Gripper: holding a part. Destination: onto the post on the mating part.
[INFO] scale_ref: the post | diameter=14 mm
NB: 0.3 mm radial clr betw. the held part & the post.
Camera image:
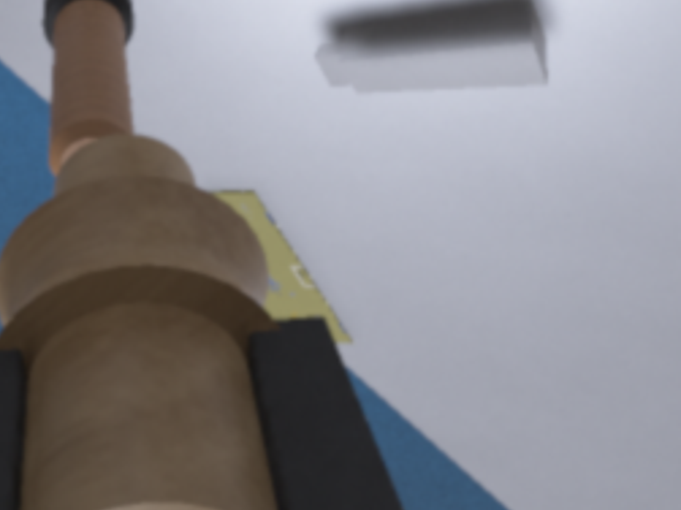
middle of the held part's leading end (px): (124,192)
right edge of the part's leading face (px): (196,188)

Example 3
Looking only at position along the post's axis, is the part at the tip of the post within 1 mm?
no
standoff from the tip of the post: 18 mm
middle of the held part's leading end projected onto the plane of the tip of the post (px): (119,119)
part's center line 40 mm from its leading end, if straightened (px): (145,457)

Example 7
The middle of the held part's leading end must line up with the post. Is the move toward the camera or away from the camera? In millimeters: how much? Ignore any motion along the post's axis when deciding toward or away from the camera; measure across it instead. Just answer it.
away, 8 mm

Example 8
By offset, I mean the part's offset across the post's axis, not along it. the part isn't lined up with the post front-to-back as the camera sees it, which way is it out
forward, toward the camera
